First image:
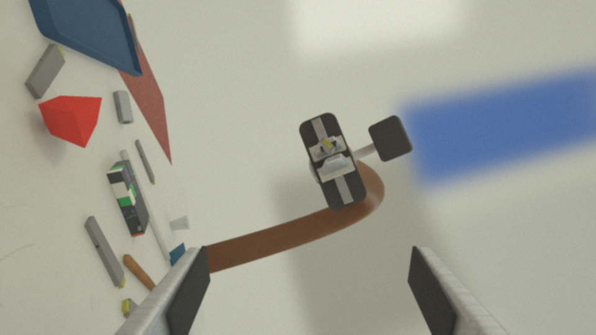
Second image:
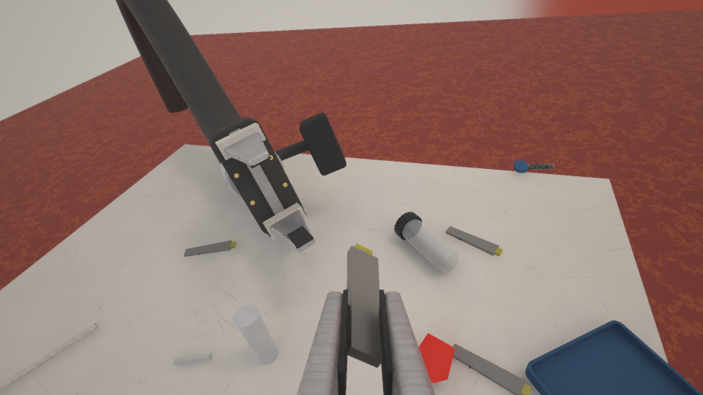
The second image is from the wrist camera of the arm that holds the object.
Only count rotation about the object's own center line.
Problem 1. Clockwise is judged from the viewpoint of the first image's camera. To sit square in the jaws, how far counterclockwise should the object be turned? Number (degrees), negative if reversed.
-28.7
